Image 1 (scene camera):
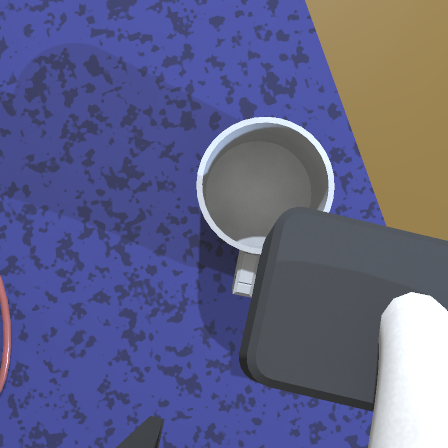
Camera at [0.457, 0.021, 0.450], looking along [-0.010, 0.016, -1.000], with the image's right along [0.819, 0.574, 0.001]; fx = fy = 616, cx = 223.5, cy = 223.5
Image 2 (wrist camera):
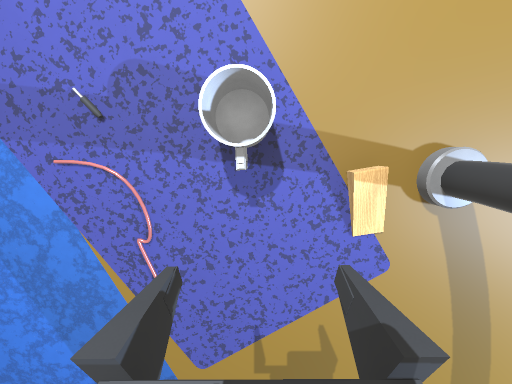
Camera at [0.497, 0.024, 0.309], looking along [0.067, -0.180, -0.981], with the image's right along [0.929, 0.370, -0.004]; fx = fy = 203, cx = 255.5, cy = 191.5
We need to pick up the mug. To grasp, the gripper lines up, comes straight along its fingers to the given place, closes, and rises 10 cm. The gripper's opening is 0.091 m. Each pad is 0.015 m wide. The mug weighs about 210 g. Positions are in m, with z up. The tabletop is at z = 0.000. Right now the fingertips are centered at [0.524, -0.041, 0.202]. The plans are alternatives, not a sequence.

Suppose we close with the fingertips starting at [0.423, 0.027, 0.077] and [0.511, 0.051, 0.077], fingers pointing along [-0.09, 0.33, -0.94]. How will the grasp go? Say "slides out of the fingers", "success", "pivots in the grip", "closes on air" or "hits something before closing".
slides out of the fingers

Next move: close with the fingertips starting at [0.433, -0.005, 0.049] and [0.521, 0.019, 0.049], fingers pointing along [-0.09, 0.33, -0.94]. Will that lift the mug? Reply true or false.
true

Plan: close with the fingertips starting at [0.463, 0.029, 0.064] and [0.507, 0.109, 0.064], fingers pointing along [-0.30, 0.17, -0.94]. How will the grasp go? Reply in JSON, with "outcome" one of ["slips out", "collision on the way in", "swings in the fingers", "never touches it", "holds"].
{"outcome": "collision on the way in"}

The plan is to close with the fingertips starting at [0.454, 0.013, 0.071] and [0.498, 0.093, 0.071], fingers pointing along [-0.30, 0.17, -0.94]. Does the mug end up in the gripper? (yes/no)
yes

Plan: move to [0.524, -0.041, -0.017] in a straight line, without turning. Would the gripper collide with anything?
Yes

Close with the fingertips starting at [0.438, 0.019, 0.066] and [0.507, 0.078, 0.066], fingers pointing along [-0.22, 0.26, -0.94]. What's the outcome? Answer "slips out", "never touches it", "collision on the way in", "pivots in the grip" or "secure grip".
secure grip

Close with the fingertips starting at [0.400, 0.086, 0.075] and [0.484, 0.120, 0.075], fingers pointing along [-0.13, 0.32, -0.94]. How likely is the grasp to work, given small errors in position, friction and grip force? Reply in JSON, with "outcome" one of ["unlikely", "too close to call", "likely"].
{"outcome": "unlikely"}

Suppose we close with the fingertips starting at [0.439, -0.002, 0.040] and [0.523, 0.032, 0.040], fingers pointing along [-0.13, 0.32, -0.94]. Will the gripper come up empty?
No

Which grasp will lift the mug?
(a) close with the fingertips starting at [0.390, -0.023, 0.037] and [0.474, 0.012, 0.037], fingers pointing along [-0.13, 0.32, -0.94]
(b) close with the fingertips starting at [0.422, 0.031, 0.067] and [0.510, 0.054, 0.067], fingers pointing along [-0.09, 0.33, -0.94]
(b)
